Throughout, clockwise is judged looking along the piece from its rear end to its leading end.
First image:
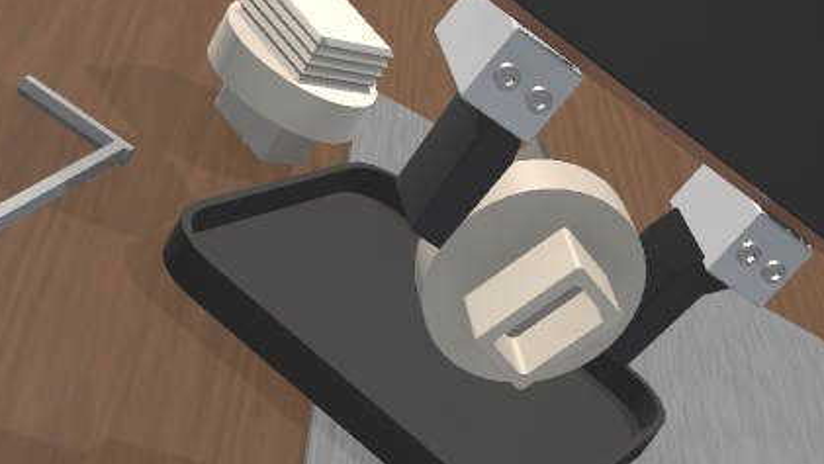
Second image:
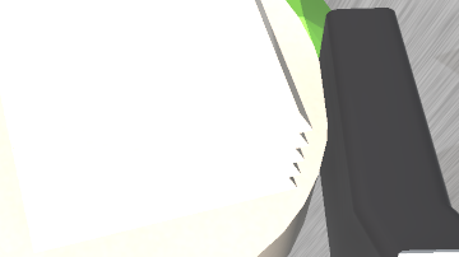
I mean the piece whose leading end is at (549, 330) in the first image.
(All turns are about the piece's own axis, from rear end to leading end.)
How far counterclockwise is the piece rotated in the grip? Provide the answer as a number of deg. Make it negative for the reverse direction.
14
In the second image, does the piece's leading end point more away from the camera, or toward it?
away
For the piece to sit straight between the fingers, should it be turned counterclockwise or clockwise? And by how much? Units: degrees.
clockwise, 14°
